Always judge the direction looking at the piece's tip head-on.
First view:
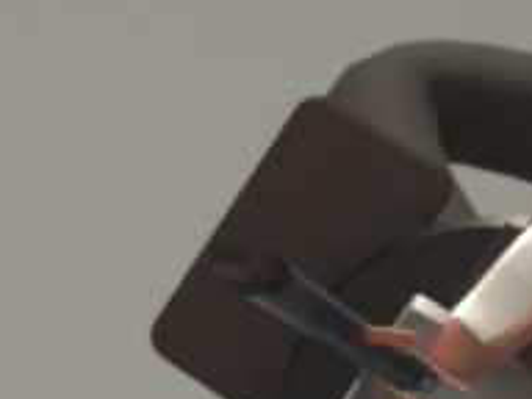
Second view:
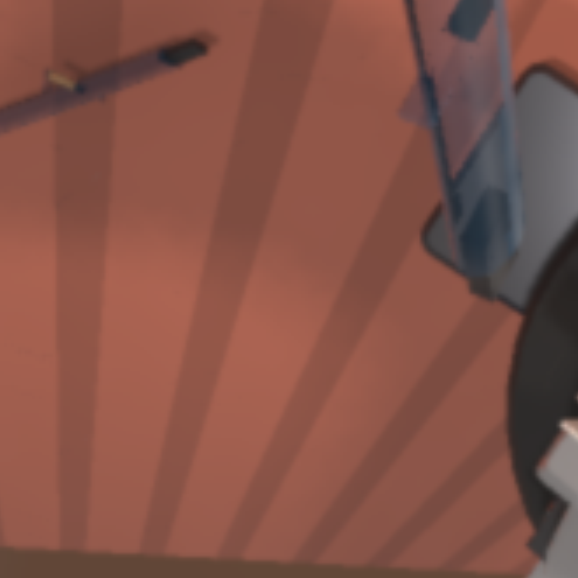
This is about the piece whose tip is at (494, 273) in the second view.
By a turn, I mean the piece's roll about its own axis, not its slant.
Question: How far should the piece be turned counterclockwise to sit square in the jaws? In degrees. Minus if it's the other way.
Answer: -24
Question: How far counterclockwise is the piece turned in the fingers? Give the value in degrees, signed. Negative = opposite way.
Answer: 24
